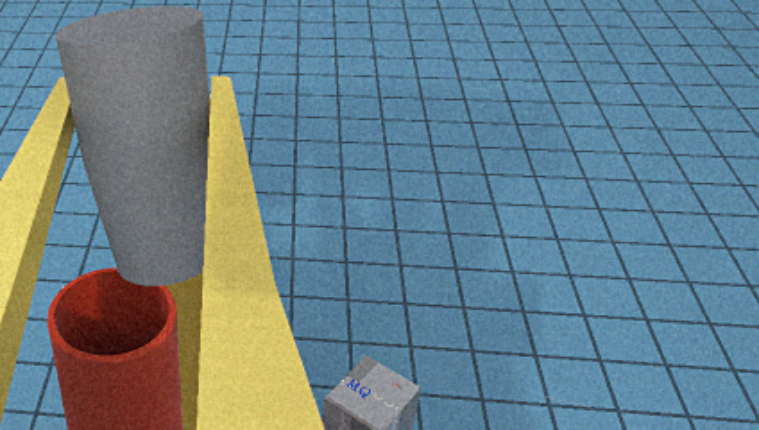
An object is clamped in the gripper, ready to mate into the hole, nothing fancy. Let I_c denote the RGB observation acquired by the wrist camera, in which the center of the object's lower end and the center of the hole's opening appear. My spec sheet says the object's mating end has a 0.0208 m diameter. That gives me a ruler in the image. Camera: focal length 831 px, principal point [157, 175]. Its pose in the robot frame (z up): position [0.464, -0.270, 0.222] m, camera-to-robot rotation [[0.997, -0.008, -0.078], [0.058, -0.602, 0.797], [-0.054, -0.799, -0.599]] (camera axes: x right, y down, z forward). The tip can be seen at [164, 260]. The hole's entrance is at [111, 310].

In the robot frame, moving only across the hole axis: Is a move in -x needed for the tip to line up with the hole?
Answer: Yes
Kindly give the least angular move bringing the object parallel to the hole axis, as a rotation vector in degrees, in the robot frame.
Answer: [13, 6, 0]
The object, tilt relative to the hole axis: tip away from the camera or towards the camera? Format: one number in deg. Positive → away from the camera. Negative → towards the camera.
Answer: -14
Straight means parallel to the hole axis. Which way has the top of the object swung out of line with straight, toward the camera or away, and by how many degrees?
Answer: Away from the camera, 14°
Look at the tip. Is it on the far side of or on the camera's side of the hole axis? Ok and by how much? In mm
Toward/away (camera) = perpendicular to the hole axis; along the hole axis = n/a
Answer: Camera's side, 5.8 mm
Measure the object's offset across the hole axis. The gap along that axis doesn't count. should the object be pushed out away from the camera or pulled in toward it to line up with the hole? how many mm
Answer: pushed out away from the camera, 5.8 mm
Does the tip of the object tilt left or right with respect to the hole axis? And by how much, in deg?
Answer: Right, 4°
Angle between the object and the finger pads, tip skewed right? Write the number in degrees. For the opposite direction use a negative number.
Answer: +6
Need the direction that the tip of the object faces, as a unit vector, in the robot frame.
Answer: [0.10, -0.23, -0.97]
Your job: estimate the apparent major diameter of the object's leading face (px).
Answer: 95 px
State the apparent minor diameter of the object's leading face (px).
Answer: 46 px
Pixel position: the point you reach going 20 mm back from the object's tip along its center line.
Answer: [148, 150]
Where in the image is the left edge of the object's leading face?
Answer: [117, 268]
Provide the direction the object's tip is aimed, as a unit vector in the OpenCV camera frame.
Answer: [0.14, 0.91, 0.39]
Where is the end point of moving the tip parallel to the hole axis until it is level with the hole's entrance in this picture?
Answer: [169, 328]
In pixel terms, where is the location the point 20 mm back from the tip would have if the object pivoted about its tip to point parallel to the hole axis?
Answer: [158, 164]
